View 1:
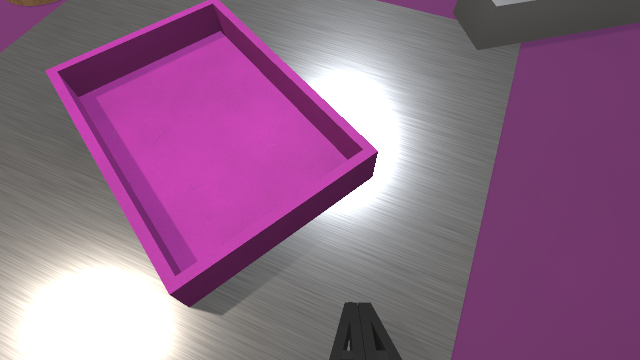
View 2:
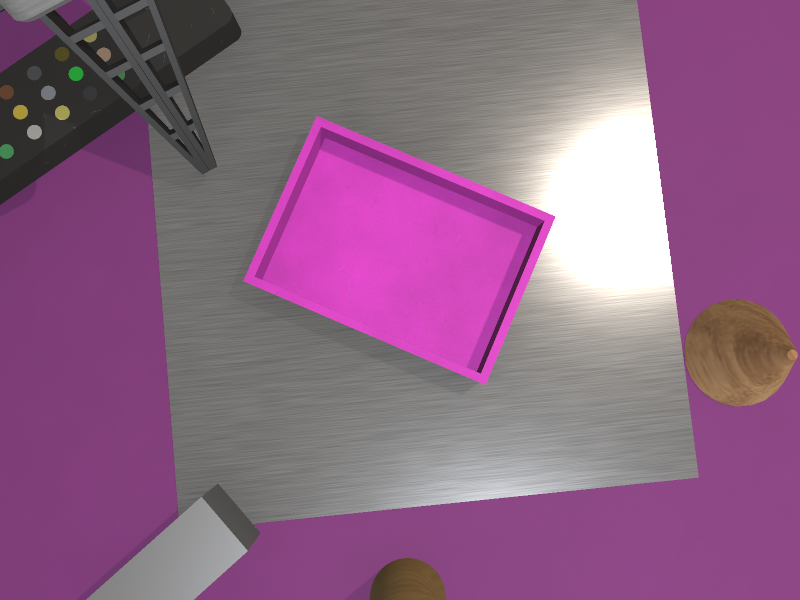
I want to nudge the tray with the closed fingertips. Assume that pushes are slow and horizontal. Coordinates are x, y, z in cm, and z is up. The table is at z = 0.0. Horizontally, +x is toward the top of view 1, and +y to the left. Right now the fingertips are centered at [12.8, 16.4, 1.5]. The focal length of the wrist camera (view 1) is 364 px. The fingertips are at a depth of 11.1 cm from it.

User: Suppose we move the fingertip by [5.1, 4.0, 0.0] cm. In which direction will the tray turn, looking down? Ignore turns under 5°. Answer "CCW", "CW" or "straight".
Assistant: straight

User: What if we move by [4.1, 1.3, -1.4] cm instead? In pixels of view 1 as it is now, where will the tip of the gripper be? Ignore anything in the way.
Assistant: [316, 208]

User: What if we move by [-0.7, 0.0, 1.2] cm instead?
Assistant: [362, 327]

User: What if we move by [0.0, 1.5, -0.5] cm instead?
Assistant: [309, 312]
